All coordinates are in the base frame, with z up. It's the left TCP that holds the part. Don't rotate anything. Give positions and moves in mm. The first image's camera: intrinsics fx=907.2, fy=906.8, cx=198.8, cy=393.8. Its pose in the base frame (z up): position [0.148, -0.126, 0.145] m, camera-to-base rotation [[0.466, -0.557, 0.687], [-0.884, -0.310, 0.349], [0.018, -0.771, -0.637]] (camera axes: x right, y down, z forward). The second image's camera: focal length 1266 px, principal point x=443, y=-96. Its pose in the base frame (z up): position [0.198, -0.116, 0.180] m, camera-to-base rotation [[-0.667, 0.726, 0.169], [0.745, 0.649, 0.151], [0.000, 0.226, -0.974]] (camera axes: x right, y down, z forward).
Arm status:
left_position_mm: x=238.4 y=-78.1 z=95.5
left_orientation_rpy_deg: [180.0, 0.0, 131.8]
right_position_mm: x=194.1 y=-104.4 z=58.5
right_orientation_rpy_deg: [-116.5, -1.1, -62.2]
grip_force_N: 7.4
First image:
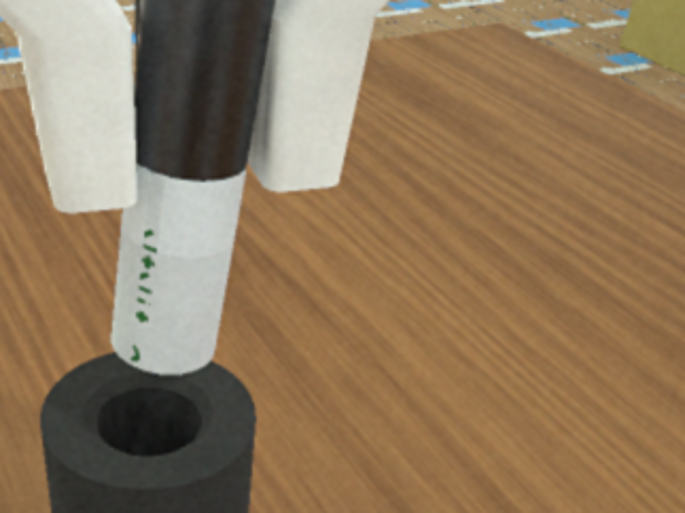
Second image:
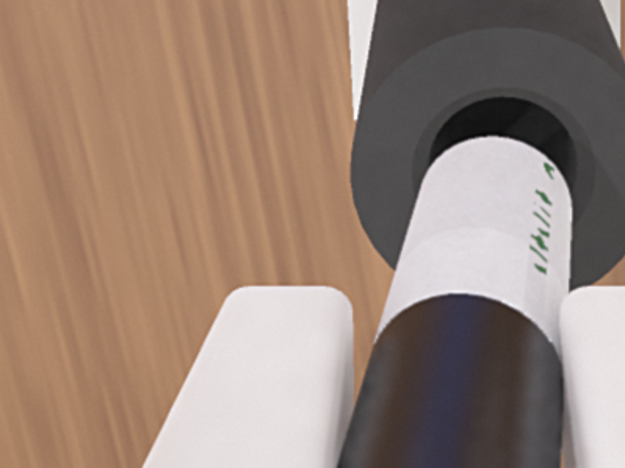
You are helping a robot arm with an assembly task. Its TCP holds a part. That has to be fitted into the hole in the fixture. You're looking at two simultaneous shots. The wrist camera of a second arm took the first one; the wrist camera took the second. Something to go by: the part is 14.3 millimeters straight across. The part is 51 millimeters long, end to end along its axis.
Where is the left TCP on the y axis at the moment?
-78.1
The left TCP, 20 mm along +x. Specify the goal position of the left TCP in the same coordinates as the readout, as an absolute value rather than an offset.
x=258.4 y=-78.1 z=95.5
